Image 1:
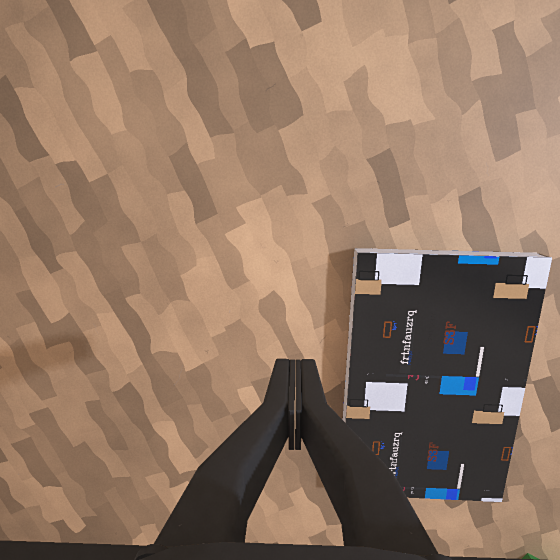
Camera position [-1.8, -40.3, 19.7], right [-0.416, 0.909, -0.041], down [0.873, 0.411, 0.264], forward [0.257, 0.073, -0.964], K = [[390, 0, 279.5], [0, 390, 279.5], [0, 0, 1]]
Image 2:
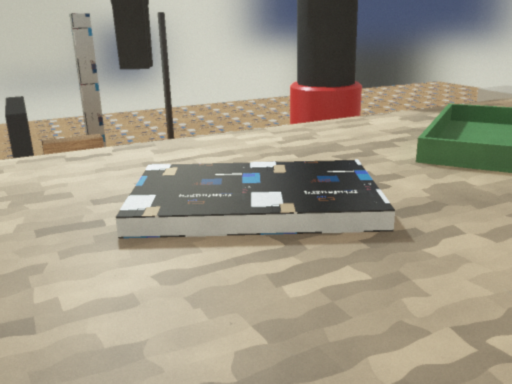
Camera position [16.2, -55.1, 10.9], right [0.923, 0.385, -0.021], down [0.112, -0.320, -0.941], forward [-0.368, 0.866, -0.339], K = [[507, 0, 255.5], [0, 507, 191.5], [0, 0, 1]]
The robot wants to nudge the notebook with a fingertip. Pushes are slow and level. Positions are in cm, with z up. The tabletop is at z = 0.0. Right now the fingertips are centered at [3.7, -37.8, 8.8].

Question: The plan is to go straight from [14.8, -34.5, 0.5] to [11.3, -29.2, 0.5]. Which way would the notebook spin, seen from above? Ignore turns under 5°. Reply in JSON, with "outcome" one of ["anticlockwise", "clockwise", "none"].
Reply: {"outcome": "anticlockwise"}
